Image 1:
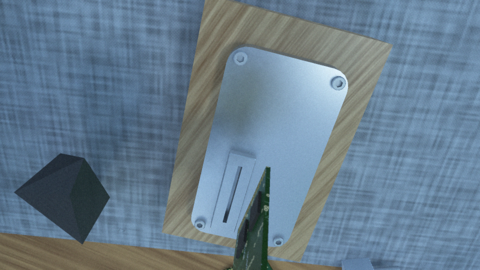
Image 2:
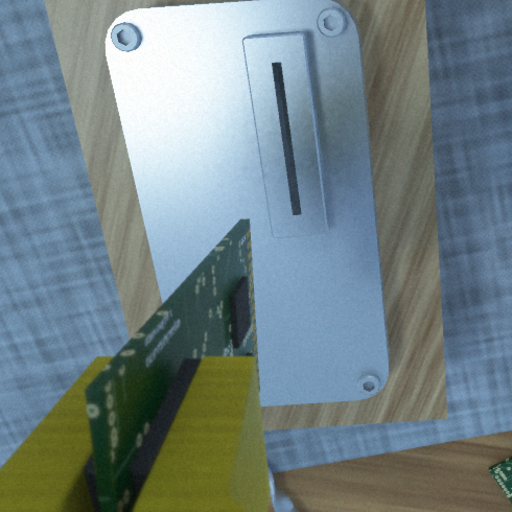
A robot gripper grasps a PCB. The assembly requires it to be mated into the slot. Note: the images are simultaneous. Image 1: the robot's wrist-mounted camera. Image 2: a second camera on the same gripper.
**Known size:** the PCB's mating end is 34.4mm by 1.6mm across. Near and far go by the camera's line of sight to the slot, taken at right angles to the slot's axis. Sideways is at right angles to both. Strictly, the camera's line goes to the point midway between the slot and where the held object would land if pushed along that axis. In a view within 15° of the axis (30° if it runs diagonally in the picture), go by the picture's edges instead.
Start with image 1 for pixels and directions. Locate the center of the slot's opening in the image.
(232, 195)
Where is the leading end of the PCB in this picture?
(253, 200)
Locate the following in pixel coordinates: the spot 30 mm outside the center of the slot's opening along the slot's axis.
(228, 236)
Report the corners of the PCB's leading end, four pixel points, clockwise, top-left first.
(266, 165), (270, 166), (241, 230), (237, 229)
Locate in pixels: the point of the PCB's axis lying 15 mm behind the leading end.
(250, 230)
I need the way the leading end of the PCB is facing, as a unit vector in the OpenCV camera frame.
[0.10, -0.51, 0.86]
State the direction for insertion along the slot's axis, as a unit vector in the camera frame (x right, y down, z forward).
[0.03, -0.40, 0.92]
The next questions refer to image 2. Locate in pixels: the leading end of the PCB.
(251, 307)
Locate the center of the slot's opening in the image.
(287, 141)
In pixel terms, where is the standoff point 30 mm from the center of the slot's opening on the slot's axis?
(261, 182)
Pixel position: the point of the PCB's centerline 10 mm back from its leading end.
(240, 327)
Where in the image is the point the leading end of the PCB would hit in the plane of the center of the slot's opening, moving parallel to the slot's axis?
(280, 238)
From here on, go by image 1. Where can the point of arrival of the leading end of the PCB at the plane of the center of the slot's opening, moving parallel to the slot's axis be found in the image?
(252, 158)
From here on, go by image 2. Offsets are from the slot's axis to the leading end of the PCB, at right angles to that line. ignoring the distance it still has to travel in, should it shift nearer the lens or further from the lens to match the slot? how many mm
nearer the lens, 22.0 mm
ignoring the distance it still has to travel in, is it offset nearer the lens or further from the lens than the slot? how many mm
further from the lens, 22.0 mm
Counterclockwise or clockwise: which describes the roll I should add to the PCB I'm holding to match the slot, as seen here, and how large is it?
Counterclockwise, 4°.
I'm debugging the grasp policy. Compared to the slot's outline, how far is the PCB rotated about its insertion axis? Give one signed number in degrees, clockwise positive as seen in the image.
4°
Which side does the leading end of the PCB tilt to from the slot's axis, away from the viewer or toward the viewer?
Away
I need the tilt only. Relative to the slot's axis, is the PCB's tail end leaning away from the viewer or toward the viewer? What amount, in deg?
Toward, 8 degrees
